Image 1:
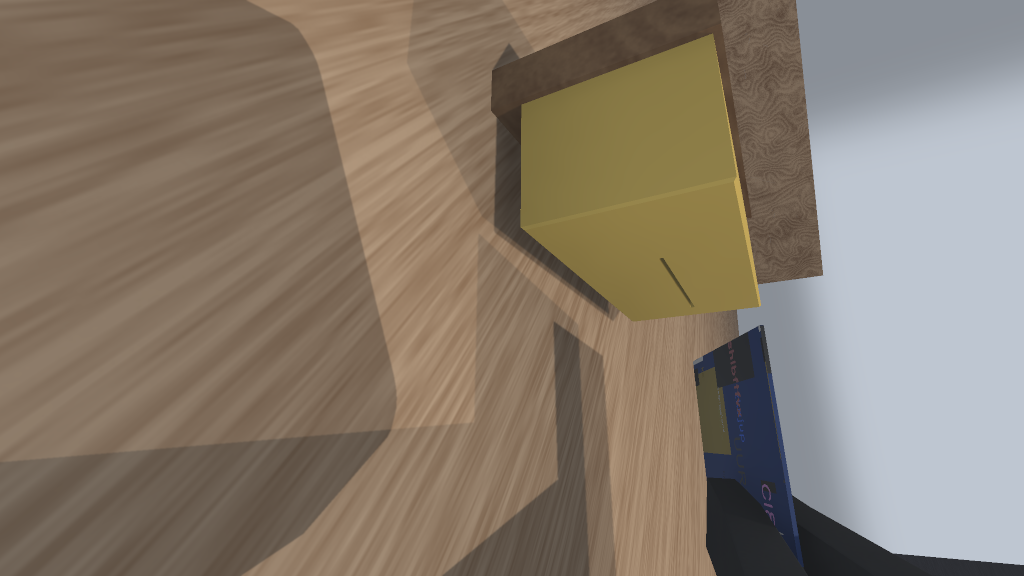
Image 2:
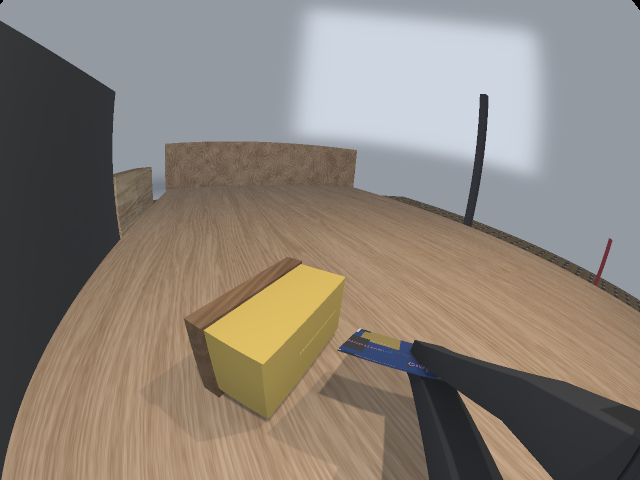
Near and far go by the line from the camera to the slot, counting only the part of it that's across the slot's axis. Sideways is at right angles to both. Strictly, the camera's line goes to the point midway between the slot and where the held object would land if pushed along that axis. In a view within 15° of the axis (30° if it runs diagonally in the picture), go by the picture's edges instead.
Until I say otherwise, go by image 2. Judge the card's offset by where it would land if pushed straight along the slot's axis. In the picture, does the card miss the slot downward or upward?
It misses upward in the picture.
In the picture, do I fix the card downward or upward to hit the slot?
Fix it downward in the picture.
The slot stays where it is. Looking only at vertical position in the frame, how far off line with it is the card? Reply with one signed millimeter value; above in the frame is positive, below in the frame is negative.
+1.4 mm
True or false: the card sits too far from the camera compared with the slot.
False
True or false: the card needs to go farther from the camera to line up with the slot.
True
